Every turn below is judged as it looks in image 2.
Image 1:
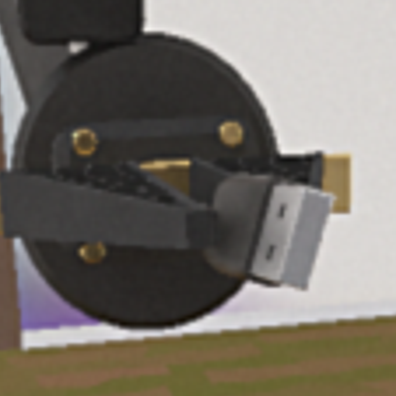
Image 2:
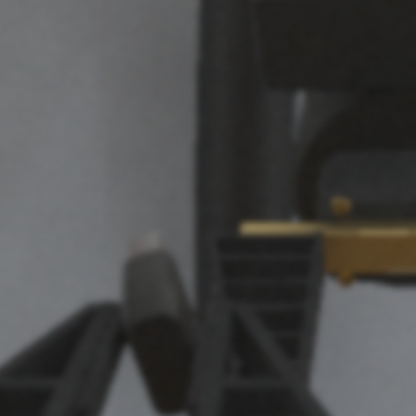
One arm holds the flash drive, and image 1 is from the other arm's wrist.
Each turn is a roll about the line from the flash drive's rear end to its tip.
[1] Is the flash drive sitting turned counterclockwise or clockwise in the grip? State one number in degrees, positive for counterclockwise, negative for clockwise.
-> 19
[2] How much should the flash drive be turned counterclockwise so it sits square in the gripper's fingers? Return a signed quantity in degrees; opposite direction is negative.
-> -19
